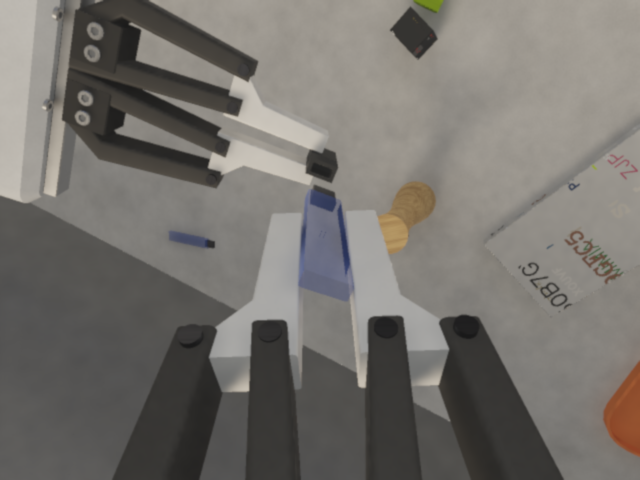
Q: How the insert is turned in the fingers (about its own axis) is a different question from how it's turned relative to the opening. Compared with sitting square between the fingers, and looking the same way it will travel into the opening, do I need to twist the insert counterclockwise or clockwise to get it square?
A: counterclockwise

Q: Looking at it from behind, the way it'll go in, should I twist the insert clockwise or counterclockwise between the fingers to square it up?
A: counterclockwise

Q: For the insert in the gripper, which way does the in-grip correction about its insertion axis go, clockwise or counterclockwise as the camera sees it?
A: counterclockwise
